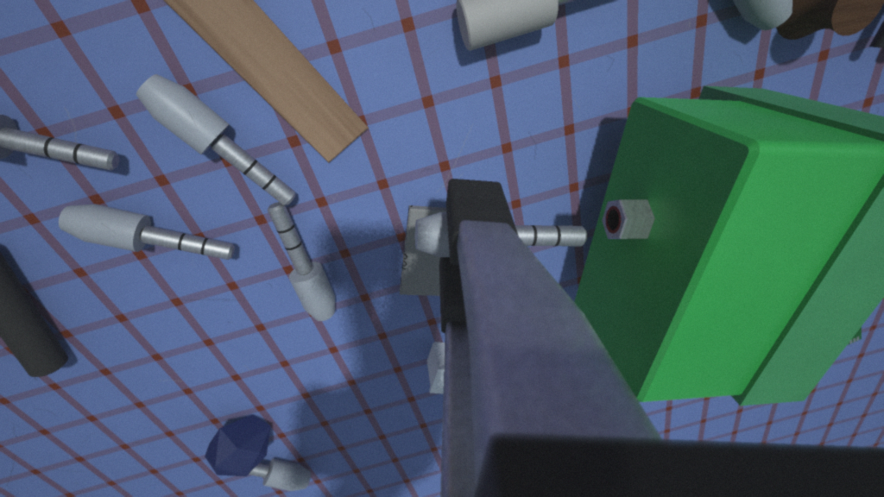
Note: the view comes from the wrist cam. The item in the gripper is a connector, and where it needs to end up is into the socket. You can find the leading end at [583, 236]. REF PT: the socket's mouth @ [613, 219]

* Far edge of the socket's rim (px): [607, 220]
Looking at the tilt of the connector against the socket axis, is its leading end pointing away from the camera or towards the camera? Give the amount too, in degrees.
0°
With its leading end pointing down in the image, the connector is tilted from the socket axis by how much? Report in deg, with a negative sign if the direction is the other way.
+1
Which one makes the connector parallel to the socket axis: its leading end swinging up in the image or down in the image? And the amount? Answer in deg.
Up, 1°
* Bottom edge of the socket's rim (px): [613, 230]
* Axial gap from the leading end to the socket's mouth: 9.2 mm
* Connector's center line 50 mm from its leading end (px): [424, 234]
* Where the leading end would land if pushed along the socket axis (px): [610, 235]
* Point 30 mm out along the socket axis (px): [521, 220]
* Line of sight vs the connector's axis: 62°
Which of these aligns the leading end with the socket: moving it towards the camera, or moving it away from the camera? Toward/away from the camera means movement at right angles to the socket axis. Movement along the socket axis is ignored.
Towards
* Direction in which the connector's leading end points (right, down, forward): [0.99, 0.01, 0.15]
